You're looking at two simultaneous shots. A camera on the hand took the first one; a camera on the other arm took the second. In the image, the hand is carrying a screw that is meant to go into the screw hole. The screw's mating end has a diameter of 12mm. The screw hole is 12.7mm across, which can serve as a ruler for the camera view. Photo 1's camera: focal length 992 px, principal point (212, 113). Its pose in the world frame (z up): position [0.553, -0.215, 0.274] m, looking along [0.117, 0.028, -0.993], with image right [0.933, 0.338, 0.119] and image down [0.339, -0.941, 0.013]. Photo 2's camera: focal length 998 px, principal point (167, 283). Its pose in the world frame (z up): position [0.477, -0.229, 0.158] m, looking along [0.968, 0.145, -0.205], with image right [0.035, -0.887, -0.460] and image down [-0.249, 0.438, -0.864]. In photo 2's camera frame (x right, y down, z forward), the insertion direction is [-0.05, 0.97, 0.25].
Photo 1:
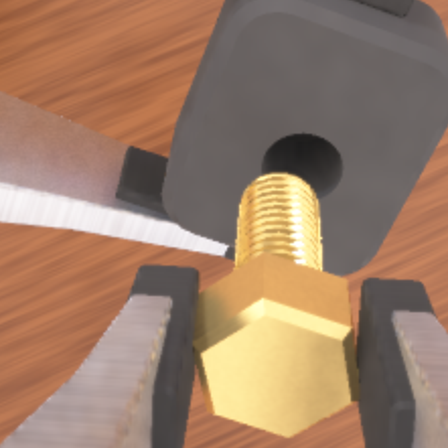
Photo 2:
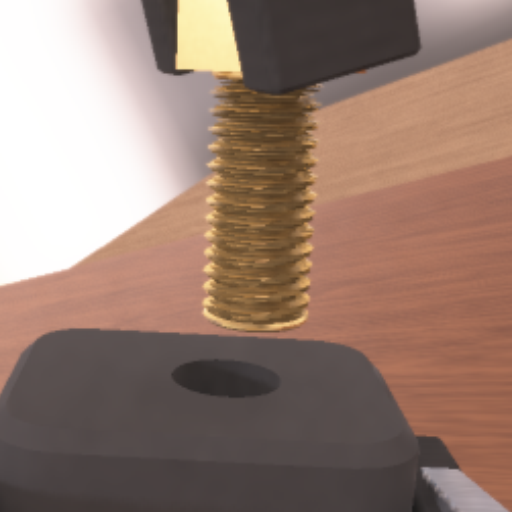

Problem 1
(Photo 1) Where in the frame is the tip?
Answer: (279, 204)
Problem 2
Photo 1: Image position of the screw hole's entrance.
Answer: (302, 168)
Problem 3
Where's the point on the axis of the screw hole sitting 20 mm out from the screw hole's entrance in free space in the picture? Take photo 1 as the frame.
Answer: (303, 245)
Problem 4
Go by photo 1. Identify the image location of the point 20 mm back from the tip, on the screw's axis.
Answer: (278, 286)
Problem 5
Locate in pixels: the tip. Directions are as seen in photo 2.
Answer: (255, 317)
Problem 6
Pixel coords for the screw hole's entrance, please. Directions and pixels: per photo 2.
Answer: (226, 377)
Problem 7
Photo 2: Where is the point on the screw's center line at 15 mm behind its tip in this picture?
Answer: (261, 183)
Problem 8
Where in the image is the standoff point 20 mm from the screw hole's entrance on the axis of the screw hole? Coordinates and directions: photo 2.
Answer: (237, 206)
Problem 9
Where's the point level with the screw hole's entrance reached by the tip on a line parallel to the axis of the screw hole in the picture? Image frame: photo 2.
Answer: (250, 387)
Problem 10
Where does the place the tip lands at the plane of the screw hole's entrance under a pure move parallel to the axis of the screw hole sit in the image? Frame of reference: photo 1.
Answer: (279, 175)
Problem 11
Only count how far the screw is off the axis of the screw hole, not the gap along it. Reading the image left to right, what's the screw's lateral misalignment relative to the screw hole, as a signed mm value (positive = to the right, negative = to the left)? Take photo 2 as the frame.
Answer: +2.8 mm
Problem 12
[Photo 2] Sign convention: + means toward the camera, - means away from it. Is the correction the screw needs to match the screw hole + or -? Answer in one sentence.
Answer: The correction is -.
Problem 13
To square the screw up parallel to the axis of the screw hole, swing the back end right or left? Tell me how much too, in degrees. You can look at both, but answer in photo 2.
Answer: 1.4° right
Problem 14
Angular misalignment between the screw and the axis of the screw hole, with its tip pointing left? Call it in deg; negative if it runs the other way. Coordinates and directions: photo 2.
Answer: -1.4
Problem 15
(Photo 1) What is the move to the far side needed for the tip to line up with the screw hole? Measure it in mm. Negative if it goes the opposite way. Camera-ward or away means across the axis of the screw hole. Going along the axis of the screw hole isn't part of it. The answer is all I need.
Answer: -1.3
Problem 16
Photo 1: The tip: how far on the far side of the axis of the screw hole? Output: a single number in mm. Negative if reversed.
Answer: +1.3
